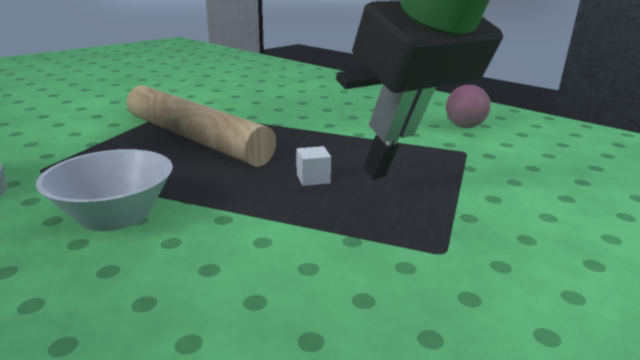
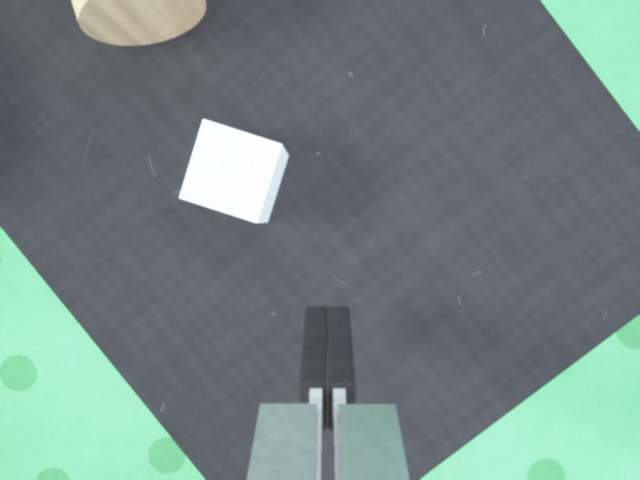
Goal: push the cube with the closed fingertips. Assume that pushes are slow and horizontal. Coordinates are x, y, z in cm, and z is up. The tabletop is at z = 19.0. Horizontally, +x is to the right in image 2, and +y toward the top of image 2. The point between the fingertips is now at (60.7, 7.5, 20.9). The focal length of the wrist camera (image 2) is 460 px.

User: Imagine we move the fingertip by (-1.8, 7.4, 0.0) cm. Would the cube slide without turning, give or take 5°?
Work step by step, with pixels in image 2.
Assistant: The push goes from (327, 325) to (270, 98).
In image 2, it goes mostly up.
The center of mass is at (238, 175). Projected to the push's height, it's at (234, 173).
The push's line passes right of the center of mass.
Pushing up, right of the center of mass, turns it counterclockwise.
Answer: No

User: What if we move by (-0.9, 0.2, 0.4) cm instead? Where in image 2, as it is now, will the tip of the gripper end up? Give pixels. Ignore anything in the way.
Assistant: (298, 322)

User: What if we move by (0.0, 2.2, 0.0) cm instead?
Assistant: (327, 259)

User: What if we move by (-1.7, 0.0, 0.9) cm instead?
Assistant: (272, 332)
